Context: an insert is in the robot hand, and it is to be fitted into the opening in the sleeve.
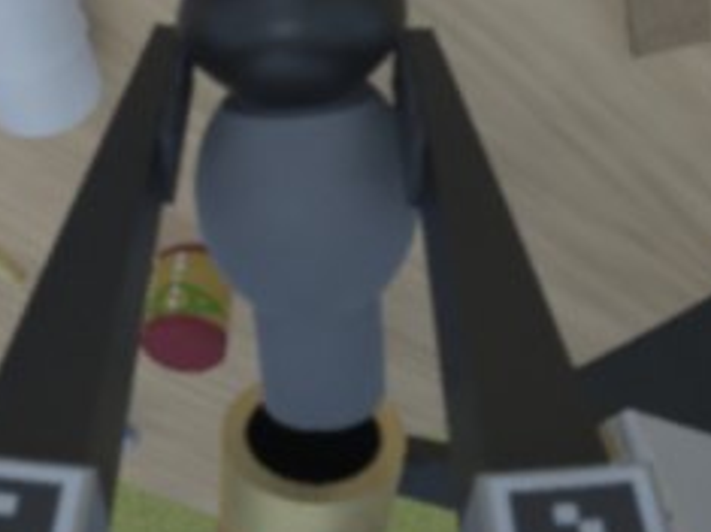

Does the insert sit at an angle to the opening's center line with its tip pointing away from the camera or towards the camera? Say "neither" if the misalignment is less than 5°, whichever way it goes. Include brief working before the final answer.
If it were straight, the insert would be seen about 45° from end-on
It's seen about 56° from end-on
Its rear end leans 56 - 45 = 11° away from the camera, so its tip points towards the camera
Final answer: towards
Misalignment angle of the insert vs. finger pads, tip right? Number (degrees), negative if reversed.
+6
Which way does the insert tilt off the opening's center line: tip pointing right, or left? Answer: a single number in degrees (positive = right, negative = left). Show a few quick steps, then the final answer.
Tip at (324, 396)
50 mm back along its center line: (302, 141)
If it were straight, that would be at (351, 168)
The difference has a component of 52.3 px left
At about 6.32 px/mm, that's 52.3 / 6.32 = 8.3 mm
Its rear end leans asin(8.3 / 50) = 10° that way, so its tip points right
Final answer: +10
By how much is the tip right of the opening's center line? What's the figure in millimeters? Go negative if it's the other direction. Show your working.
Tip at (324, 396), opening at (313, 434)
Gap along the axis ≈ 8.2 mm
Pushed straight in, it lands at (321, 425)
Its miss has a component of 6.4 px right
Scale that way ≈ 5.42 px/mm
Offset = 6.4 / 5.42 = 1.2 mm
Final answer: +1.2
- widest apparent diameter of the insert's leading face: 118 px
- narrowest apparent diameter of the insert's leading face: 63 px
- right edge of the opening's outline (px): (382, 440)
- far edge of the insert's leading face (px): (330, 365)
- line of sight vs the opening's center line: 42°
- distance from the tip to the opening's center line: 2.6 mm
